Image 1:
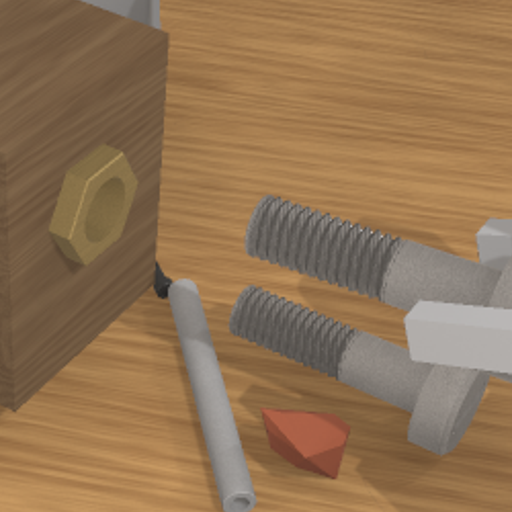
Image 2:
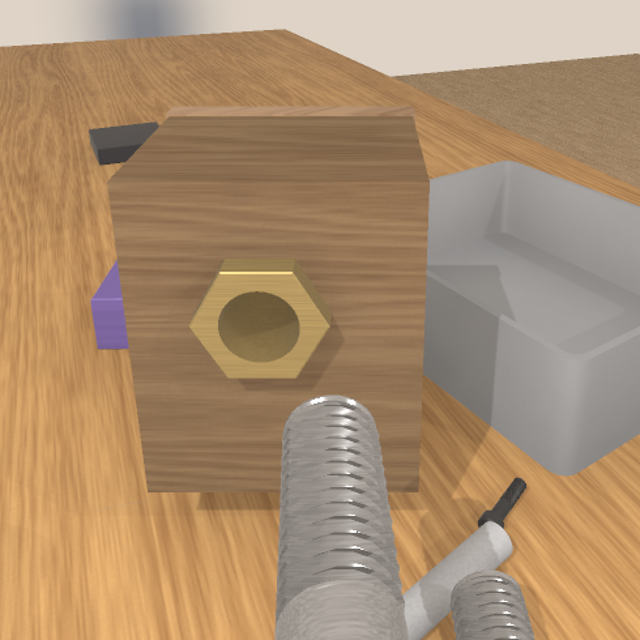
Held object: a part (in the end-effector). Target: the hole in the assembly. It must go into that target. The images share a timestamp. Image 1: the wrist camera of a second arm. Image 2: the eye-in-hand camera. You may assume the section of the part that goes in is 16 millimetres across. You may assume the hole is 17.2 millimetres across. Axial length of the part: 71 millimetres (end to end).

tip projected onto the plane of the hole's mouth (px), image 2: (336, 323)
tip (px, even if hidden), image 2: (330, 432)

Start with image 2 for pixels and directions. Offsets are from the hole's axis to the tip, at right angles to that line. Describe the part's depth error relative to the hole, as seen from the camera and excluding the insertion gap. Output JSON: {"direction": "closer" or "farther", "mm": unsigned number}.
{"direction": "closer", "mm": 4}

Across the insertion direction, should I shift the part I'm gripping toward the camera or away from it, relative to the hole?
I should shift it away from the camera.

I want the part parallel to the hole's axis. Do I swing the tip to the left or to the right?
right

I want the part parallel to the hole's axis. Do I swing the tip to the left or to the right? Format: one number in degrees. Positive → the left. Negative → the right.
-4
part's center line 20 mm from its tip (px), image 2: (335, 527)

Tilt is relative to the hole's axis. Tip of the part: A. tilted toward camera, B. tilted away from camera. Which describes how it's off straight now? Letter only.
B

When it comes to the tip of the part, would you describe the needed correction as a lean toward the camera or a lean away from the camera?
Toward
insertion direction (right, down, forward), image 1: [-0.81, -0.42, 0.41]
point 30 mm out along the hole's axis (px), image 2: (235, 422)
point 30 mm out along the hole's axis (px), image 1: (208, 255)
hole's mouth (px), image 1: (105, 210)
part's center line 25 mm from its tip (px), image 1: (353, 257)
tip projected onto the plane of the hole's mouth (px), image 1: (142, 175)
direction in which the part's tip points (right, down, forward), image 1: [-0.85, -0.36, 0.38]
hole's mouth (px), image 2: (258, 327)
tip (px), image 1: (258, 224)

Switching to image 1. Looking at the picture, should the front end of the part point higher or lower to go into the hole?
higher

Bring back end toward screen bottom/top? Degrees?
Toward screen bottom, 4°
